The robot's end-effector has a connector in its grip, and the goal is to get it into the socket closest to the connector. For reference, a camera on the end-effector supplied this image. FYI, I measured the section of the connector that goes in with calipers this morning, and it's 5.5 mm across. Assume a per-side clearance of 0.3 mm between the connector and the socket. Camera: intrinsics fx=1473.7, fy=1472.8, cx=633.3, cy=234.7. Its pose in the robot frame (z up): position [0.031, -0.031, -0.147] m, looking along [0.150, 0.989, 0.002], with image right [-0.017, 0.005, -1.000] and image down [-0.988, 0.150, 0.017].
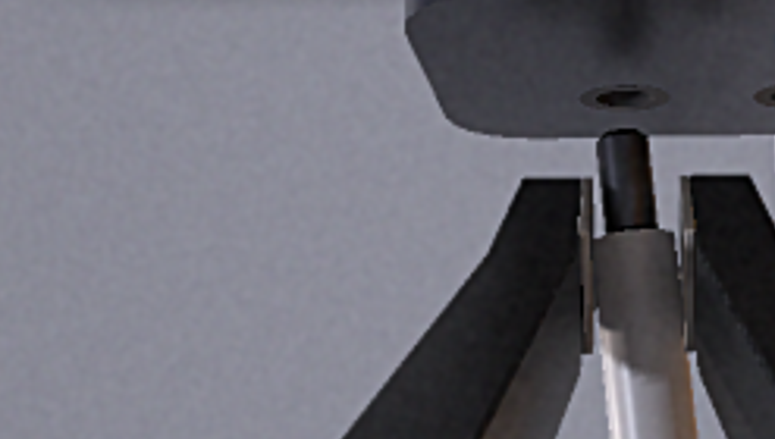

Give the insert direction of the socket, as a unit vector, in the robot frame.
[1.00, 0.04, 0.00]

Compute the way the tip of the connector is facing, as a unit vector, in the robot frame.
[1.00, 0.03, 0.09]

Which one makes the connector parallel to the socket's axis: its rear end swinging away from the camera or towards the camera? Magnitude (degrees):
towards, 1°

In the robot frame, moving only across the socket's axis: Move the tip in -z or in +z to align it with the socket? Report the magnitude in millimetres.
-z, 0.4 mm

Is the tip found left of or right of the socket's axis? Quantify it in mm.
left, 0.4 mm

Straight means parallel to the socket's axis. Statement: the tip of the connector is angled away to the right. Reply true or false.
false

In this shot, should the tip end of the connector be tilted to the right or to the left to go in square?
It should be tilted to the right.

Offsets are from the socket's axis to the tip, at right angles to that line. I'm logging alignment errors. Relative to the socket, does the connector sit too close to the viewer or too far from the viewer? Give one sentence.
It sits too close to the viewer.

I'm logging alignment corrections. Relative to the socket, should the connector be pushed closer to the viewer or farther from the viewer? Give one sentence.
It should be pushed farther from the viewer.

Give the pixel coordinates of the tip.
[621, 133]

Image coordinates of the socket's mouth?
[624, 98]

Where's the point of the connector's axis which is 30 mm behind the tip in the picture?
[652, 425]

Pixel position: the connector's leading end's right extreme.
[639, 131]

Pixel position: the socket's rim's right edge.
[654, 97]

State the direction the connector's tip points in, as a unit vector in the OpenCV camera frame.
[-0.11, -0.98, 0.18]

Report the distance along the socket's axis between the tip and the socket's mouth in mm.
4.4 mm

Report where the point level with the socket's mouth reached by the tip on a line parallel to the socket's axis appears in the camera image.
[620, 92]
